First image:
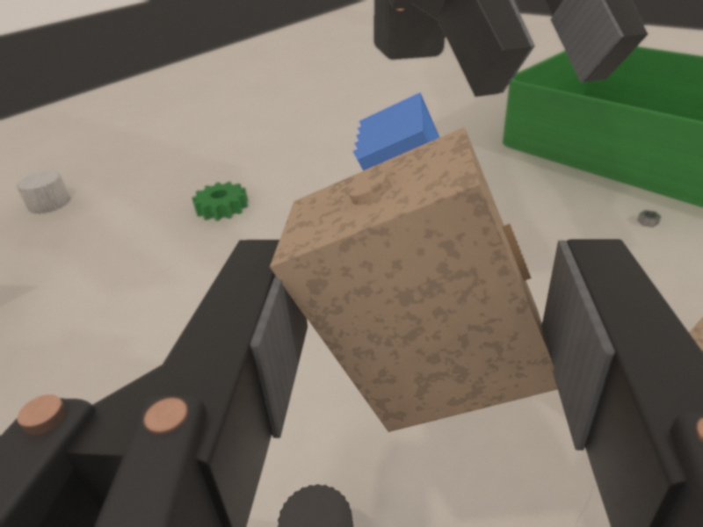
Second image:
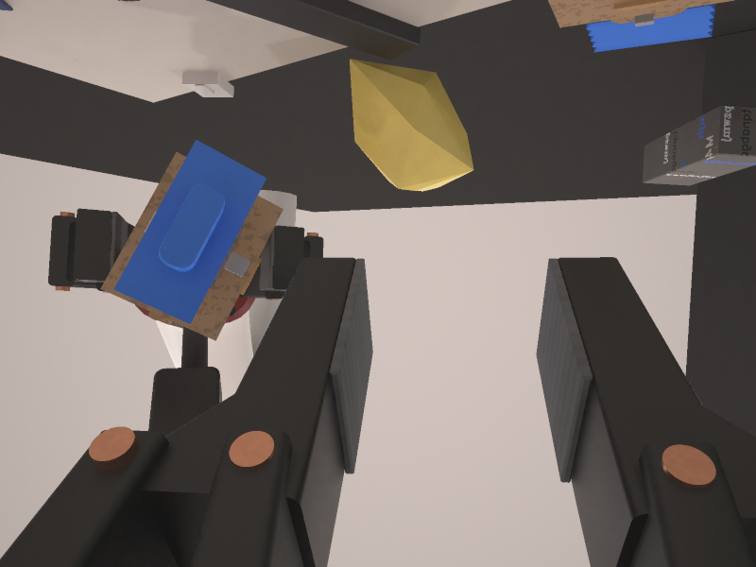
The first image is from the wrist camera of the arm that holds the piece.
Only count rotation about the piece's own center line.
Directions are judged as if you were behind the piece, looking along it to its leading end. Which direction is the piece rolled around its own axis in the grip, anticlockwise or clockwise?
anticlockwise

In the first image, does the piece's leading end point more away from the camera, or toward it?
away
